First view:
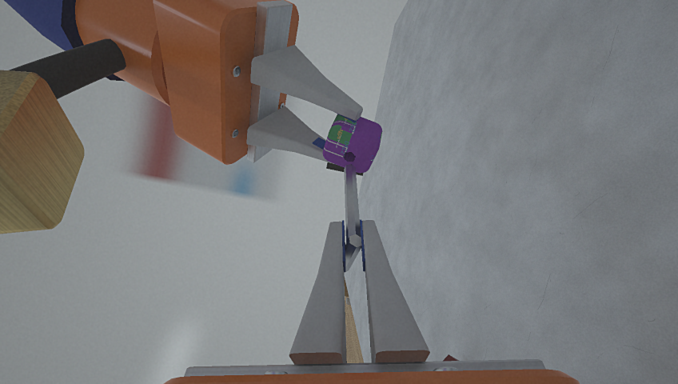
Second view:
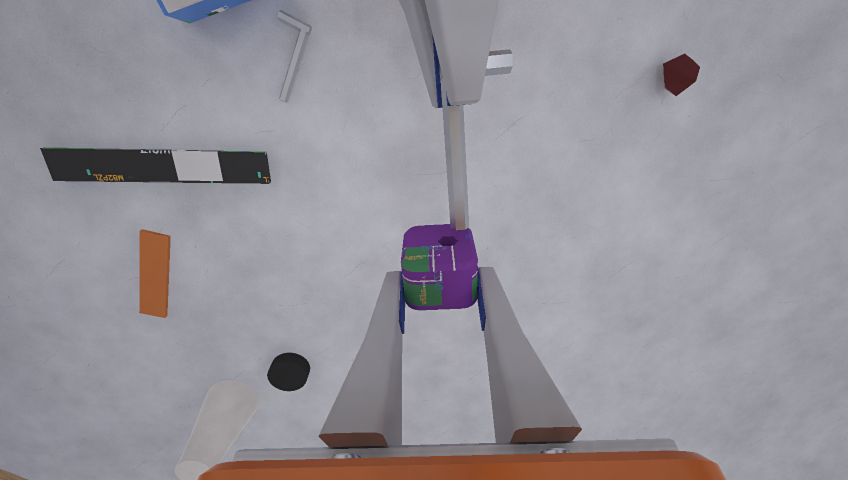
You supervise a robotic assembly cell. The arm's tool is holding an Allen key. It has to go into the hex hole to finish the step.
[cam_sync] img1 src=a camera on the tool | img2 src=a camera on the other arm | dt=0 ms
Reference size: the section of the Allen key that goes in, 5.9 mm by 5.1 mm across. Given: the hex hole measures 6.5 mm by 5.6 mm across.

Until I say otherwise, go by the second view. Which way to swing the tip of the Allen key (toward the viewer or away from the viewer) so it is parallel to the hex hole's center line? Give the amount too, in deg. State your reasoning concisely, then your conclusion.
If it were straight, the Allen key would be seen about 59° from end-on
It's seen about 72° from end-on
Its rear end leans 72 - 59 = 13° away from the viewer, so its tip points toward the viewer
Answer: 13° away
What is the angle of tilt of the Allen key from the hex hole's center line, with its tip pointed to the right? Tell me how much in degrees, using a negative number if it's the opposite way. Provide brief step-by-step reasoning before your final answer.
Tip at (459, 228)
30 mm back along its center line: (454, 128)
If it were straight, that would be at (458, 131)
The difference has a component of 4.2 px to the left
At about 3.64 px/mm, that's 4.2 / 3.64 = 1.2 mm
Its rear end leans asin(1.2 / 30) = 2° that way, so its tip points to the right
Answer: 2
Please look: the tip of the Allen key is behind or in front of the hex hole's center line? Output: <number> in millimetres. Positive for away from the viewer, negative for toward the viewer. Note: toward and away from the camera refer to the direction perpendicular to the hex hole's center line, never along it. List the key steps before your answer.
The second view: tip at (459, 228), hex hole at (447, 240)
The first view: tip at (349, 168), hex hole at (349, 157)
Let g be the gap along the axis, d the offset away from the second view's camera, and s the offset to the right in the second view
s ≈ 3.9 mm
In the second view it looks 3.7 mm out along the axis: 0.84 g + 0.54 d - 0.01 s = 3.7
In the first view it looks 1.9 mm across the axis (right is positive): 0.99 d - 0.12 s = 1.9
Solving: g = 2.9 mm, d = 2.4 mm
Answer: 2.4
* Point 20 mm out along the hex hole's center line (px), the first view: (341, 182)
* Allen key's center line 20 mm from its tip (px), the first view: (351, 196)
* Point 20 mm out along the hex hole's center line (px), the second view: (445, 181)
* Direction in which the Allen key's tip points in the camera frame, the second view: [0.09, 0.94, 0.32]
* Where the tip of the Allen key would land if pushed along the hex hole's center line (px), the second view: (460, 236)
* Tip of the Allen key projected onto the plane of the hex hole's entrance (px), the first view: (350, 164)
